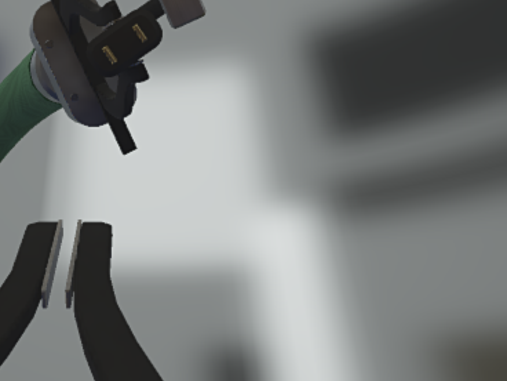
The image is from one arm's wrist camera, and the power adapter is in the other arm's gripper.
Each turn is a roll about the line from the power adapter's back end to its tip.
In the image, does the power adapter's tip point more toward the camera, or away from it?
Toward

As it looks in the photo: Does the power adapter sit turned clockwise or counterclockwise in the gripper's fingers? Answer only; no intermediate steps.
Counterclockwise
